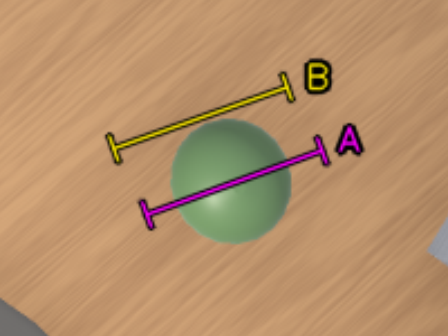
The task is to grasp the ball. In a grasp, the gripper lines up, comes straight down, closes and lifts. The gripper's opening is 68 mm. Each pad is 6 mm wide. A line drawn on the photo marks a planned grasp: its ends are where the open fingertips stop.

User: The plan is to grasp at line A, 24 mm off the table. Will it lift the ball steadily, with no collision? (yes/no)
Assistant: yes
